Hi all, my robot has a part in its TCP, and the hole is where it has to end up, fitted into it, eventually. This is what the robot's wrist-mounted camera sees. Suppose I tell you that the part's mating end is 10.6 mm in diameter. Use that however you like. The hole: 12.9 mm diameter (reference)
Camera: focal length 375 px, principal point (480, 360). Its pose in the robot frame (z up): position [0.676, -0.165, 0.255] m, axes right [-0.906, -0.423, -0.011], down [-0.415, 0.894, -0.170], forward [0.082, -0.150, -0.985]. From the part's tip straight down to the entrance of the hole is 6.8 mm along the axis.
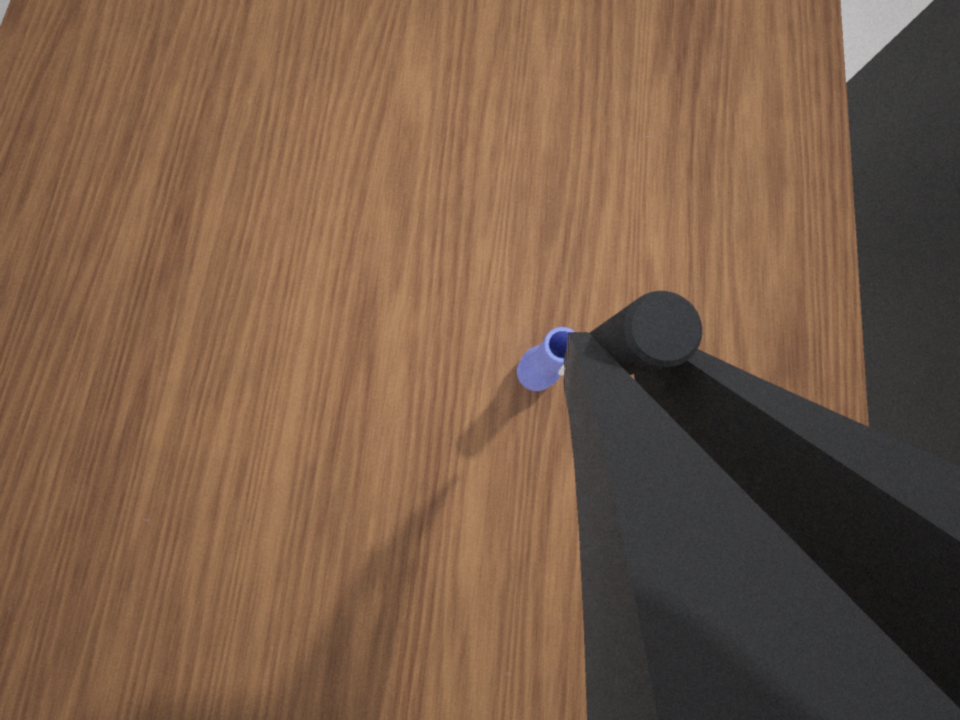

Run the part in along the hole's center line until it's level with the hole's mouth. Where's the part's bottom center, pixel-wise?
(557, 374)

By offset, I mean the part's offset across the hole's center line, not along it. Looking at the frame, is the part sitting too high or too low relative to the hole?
Too low

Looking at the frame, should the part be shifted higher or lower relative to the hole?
Higher

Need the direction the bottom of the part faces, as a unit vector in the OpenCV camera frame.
[0.02, 0.12, 0.99]

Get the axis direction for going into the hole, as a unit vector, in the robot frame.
[0.00, 0.00, -1.00]

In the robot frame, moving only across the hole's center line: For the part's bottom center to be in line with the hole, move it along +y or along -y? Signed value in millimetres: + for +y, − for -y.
-13.7

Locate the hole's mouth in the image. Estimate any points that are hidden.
(562, 344)

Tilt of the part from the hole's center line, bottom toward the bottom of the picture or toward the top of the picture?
Up

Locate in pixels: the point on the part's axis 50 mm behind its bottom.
(593, 358)

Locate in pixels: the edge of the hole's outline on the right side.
(576, 344)

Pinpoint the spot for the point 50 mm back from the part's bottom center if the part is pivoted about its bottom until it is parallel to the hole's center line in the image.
(594, 349)

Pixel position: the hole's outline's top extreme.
(562, 330)

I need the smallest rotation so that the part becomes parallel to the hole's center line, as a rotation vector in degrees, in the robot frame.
[3, 1, 0]

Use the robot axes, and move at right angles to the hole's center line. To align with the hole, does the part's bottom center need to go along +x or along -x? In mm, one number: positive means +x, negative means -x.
3.4

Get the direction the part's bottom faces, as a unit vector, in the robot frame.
[0.01, -0.05, -1.00]
